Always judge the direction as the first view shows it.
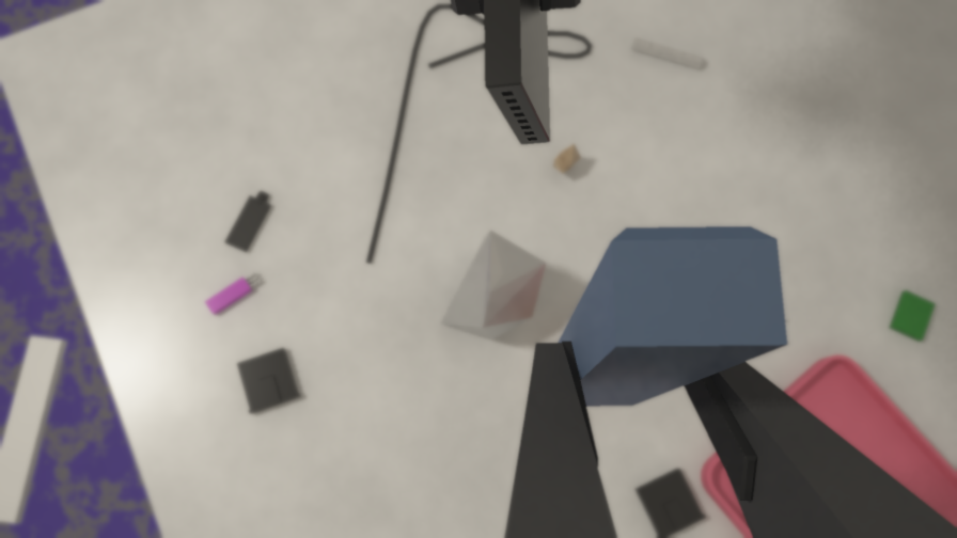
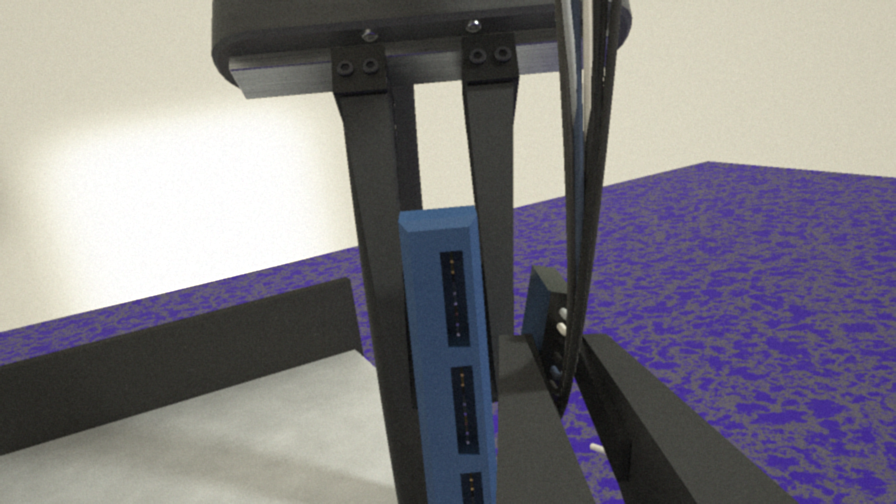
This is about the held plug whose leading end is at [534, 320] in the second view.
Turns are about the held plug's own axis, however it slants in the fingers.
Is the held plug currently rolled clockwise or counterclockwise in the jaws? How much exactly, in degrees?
8 deg counterclockwise
